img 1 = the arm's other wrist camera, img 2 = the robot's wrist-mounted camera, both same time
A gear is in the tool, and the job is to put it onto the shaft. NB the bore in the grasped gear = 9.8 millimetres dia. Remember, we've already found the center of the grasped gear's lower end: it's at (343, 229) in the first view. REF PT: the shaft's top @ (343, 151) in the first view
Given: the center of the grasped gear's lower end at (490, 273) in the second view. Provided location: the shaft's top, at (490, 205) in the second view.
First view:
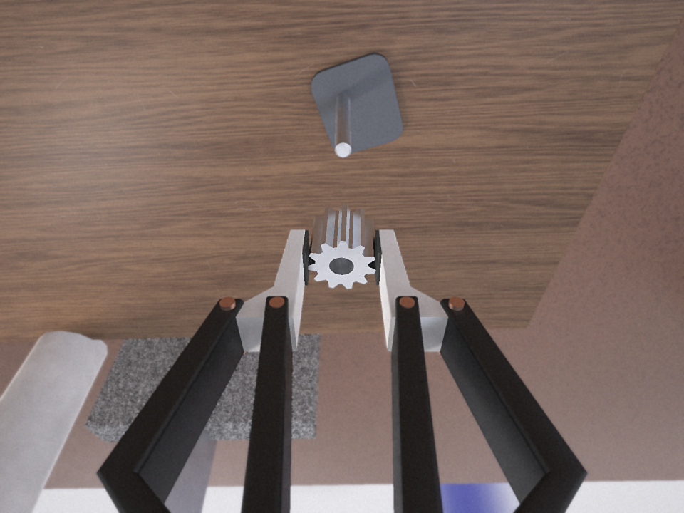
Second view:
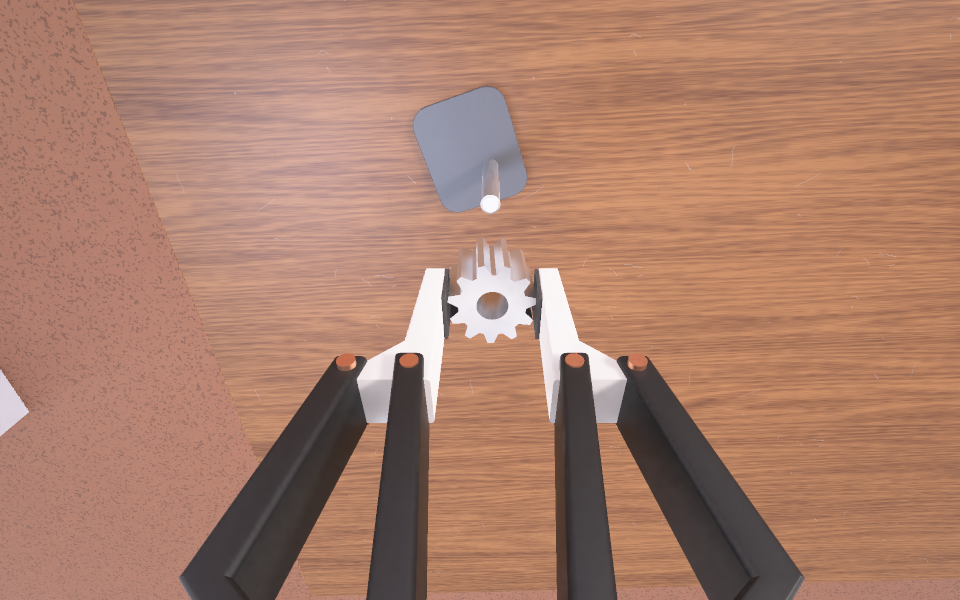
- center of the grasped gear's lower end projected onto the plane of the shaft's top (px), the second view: (490, 208)
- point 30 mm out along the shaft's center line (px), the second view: (490, 228)
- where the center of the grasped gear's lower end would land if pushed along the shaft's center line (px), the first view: (343, 148)
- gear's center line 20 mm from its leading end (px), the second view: (492, 302)
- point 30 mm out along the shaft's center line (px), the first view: (343, 181)
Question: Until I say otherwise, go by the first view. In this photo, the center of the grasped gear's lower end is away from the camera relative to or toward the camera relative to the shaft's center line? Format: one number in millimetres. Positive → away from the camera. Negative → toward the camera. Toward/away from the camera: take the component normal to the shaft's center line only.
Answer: -1.5
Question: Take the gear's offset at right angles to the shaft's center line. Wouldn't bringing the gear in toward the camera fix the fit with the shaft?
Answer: No
